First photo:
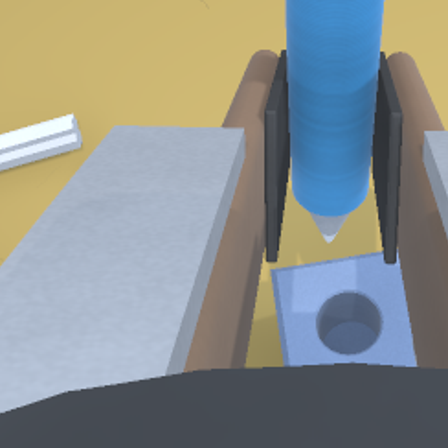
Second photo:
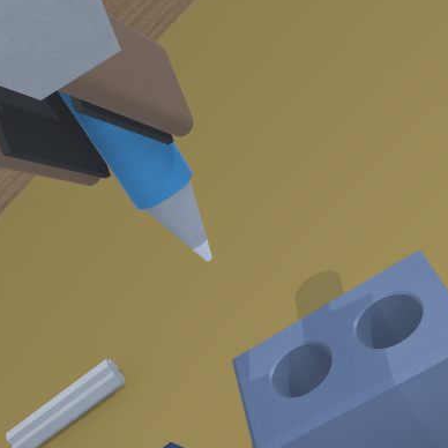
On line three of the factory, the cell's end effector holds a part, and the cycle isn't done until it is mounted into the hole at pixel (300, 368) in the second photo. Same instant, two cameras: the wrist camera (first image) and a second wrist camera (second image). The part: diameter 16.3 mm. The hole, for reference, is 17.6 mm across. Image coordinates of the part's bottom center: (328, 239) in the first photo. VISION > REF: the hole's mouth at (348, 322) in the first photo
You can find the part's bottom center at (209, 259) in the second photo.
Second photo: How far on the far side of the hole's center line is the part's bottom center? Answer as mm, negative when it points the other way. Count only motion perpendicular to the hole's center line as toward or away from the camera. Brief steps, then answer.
The second photo: bottom at (209, 259), hole at (300, 368)
The first photo: bottom at (328, 239), hole at (348, 322)
Let g be the gap along the axis, d the offset away from the second photo's camera, and s the offset to the right in the second photo
s ≈ 0.9 mm
In the second photo it looks 34.9 mm out along the axis: 0.76 g + 0.65 d = 34.9
In the first photo it looks 19.7 mm out along the axis: 0.28 g + 0.92 d + 0.29 s = 19.7
Solving: g = 37.7 mm, d = 9.7 mm
Answer: 9.7

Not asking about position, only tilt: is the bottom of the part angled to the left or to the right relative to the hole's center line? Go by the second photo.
Left

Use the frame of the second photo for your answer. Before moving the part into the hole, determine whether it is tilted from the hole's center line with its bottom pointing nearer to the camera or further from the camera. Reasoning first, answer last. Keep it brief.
Bottom at (209, 259)
30 mm back along its center line: (147, 163)
If it were straight, that would be at (138, 177)
The difference has a component of 6.4 px further from the camera
At about 1.63 px/mm, that's 6.4 / 1.63 = 3.9 mm
Its back end leans asin(3.9 / 30) = 7° that way, so its bottom points nearer to the camera
Answer: Nearer
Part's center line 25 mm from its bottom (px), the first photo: (330, 176)
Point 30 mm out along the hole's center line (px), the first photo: (344, 287)
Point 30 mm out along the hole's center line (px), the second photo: (237, 297)
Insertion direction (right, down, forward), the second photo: [0.63, 0.64, 0.43]
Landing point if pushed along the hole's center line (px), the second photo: (286, 348)
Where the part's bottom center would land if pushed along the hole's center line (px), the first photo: (336, 289)

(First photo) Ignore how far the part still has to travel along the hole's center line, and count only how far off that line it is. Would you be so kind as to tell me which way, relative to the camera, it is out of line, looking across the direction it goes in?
Away from the camera

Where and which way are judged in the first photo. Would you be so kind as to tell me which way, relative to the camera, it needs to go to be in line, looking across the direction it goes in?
Toward the camera
